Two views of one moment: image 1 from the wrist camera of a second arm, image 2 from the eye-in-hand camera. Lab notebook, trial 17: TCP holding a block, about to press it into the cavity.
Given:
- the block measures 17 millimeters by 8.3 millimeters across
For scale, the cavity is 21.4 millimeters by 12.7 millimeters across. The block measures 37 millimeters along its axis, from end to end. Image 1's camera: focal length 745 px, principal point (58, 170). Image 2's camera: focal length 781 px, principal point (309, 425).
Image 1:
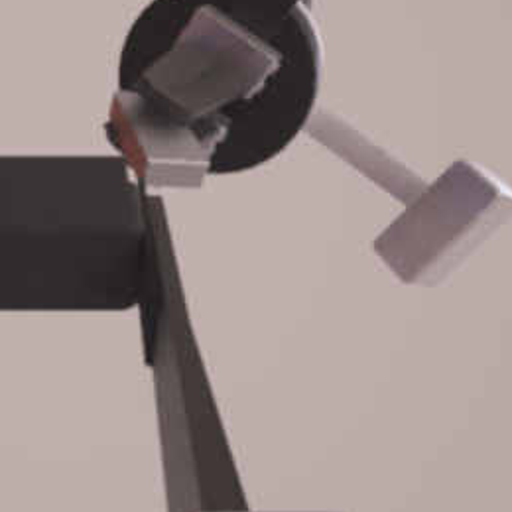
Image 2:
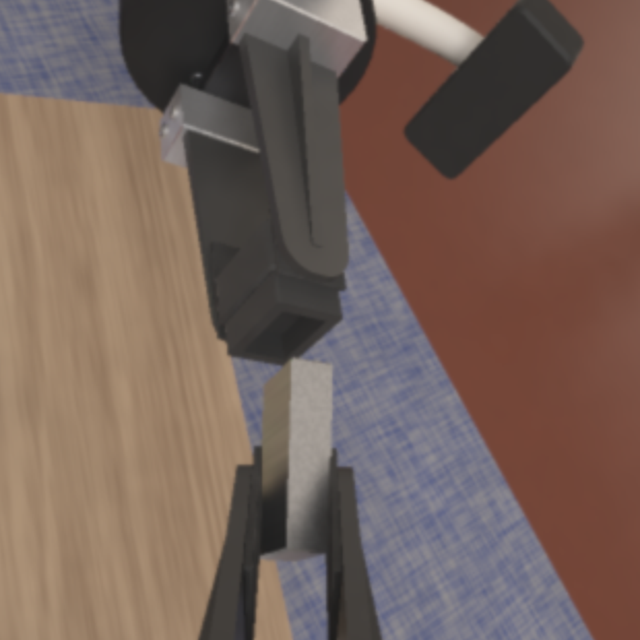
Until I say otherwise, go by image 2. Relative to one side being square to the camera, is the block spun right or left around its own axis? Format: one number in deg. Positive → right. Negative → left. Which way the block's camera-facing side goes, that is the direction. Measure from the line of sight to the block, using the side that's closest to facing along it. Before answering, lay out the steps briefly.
Across its tip, its midline runs from (279, 370) to (313, 375)
Square to the camera, that would run from (278, 372) to (314, 373)
So it's rolled about 20° right
=> 20
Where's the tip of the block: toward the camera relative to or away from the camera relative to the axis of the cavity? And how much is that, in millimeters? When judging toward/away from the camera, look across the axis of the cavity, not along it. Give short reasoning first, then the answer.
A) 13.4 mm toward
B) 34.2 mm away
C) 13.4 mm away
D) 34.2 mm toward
Image 2: tip at (296, 372), cavity at (283, 336)
Image 1: tip at (175, 175), cavity at (58, 192)
Let g be the gap along the axis, d the offset away from image 2's camera, and s the offset to the right in image 2
s ≈ 2.0 mm
In image 2 it looks 7.4 mm out along the axis: 0.87 g + 0.49 d = 7.4
In image 1 it looks 29.8 mm across the axis (right is positive): -0.84 d + 0.55 s = 29.8
Solving: g = 27.7 mm, d = -34.2 mm
=> D
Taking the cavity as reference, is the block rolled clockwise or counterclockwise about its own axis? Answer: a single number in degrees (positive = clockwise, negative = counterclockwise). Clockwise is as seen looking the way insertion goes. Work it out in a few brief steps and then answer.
Across its tip, its midline runs from (279, 370) to (313, 375)
Matched to the cavity, that would run from (281, 369) to (312, 376)
So it's rolled about 11° counterclockwise
=> -11
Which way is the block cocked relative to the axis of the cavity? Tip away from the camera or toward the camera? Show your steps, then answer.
If it were straight, the block would be seen about 63° from end-on
It's seen about 70° from end-on
Its back end leans 70 - 63 = 7° away from the camera, so its tip points toward the camera
=> Toward
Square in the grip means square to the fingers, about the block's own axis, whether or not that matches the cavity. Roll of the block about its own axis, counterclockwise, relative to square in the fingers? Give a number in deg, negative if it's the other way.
-20
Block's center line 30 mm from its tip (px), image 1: (144, 115)
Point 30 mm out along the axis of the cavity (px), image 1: (58, 114)
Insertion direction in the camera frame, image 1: [0.00, 0.61, -0.79]
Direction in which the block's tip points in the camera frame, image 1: [0.18, 0.57, -0.81]
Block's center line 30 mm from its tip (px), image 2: (293, 522)
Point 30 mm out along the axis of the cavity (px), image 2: (295, 445)
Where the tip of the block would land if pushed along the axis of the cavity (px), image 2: (283, 256)
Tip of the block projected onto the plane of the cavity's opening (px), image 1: (190, 251)
